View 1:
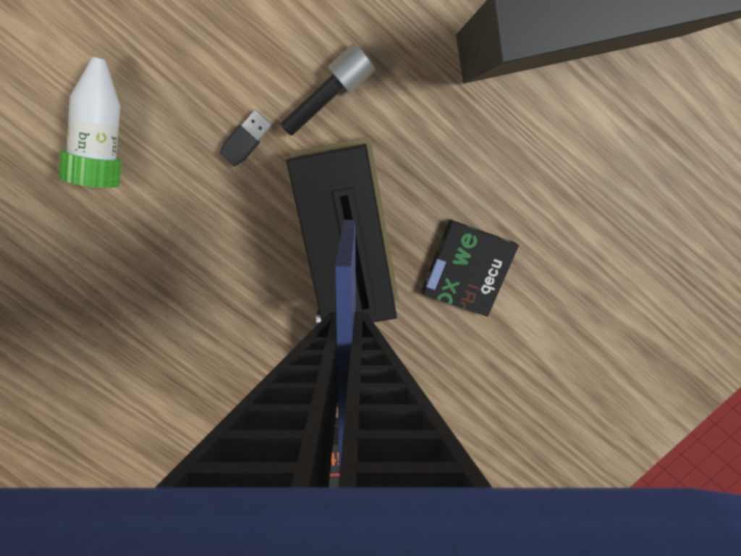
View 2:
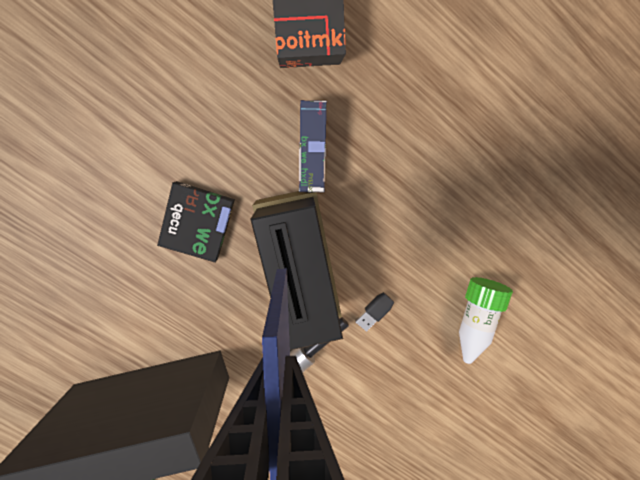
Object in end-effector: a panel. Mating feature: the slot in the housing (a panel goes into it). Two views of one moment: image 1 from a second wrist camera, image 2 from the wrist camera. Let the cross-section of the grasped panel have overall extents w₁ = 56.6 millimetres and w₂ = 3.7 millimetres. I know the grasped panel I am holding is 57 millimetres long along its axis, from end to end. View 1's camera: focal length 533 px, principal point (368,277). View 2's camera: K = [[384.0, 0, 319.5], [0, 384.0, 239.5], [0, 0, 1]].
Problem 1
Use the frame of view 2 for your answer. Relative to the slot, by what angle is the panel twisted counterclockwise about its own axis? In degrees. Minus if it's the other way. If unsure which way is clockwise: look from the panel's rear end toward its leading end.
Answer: -10
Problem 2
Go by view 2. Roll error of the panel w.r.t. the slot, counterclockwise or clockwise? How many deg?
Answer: 10° clockwise
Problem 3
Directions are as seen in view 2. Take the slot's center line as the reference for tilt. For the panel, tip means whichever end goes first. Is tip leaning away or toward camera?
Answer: away
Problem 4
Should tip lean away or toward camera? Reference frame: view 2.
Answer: toward
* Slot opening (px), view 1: (355,254)
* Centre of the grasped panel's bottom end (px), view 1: (350,299)
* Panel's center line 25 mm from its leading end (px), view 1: (348,327)
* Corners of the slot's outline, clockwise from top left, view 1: (339,196), (347,194), (369,308), (361,310)
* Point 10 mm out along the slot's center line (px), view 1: (354,258)
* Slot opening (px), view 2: (289,275)
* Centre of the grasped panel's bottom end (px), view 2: (284,336)
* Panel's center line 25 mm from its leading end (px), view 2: (281,370)
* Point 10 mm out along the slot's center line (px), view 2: (288,281)
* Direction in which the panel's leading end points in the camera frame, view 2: [-0.05, -0.22, 0.98]
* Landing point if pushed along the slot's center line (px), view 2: (289,275)
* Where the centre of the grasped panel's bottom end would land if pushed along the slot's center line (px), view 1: (355,254)
